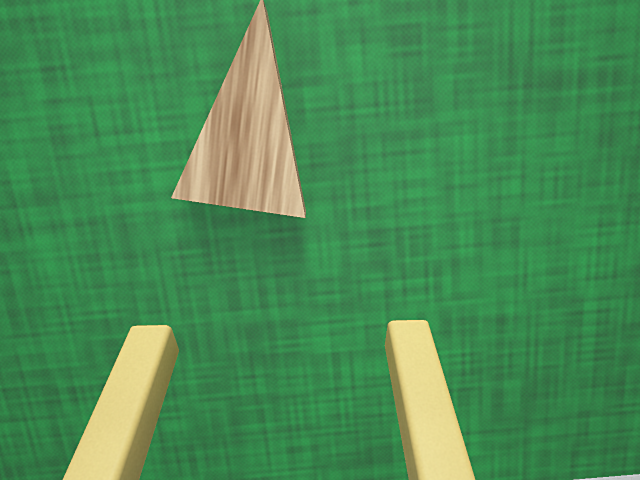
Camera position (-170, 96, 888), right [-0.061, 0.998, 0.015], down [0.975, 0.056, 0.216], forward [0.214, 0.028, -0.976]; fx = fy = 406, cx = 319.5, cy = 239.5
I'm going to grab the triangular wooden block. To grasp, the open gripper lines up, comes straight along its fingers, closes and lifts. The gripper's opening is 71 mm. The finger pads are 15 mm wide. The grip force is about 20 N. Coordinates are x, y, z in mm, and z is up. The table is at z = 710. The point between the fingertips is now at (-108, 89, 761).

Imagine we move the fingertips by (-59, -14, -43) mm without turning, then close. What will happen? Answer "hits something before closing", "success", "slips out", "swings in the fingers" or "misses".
success
